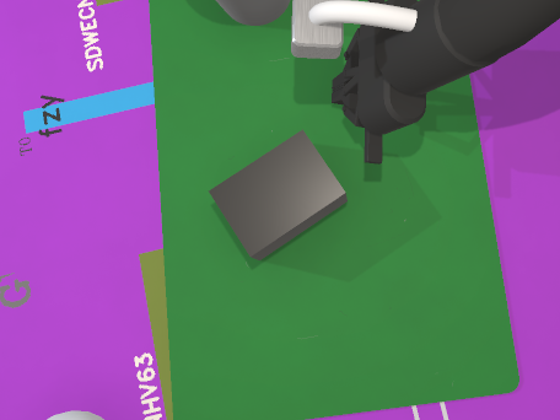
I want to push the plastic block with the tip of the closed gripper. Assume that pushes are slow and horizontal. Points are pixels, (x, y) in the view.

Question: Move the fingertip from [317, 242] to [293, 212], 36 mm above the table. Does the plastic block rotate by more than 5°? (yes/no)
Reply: no

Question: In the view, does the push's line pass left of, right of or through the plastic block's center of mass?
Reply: Through it

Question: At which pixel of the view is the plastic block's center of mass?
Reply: [280, 196]
